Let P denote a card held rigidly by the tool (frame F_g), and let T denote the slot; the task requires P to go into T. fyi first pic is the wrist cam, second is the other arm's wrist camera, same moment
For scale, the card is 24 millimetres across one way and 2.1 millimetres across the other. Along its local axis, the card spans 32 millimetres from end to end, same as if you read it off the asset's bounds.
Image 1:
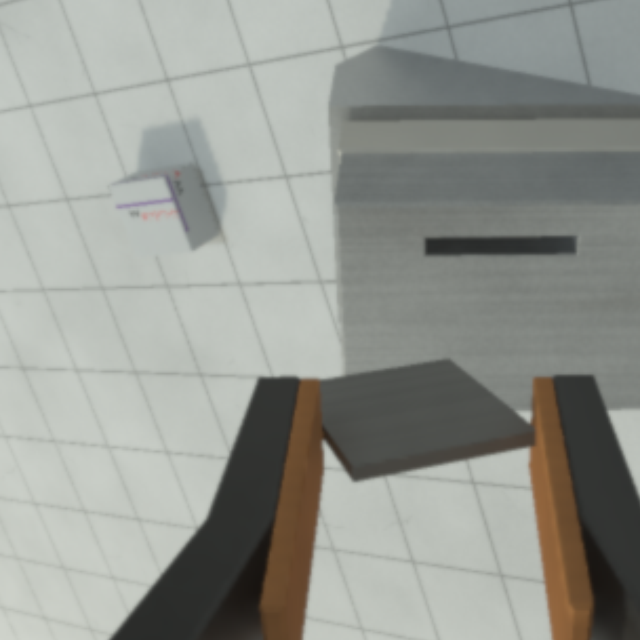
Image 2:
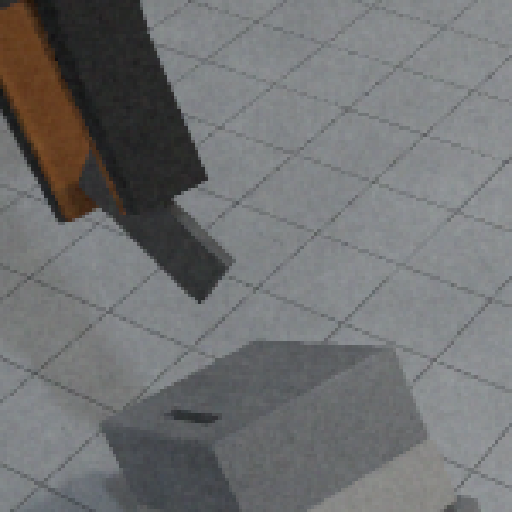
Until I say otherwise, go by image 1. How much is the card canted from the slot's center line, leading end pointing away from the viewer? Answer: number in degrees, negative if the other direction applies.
16

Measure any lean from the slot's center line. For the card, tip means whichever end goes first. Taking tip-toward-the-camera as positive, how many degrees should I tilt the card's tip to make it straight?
16 degrees
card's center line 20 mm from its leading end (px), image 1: (416, 422)
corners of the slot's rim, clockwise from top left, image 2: (159, 415), (173, 408), (222, 416), (208, 424)

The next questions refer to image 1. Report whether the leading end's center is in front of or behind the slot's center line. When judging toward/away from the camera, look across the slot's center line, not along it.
behind

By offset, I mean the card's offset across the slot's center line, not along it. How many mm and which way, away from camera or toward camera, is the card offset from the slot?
7 mm away from the camera.
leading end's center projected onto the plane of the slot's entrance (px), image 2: (269, 403)
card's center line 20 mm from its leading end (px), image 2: (137, 205)
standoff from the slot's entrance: 25 mm
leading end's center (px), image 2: (216, 284)
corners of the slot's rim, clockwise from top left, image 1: (425, 238), (578, 236), (577, 254), (425, 256)

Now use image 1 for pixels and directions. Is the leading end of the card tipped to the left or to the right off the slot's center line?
left

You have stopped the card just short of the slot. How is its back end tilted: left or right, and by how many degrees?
Right, 19°
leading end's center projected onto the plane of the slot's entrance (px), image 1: (377, 291)
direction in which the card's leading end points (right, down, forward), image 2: [0.71, 0.69, 0.16]
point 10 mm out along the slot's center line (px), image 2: (169, 371)
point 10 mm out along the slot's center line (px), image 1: (506, 276)
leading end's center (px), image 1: (373, 377)
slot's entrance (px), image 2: (190, 416)
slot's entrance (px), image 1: (501, 246)
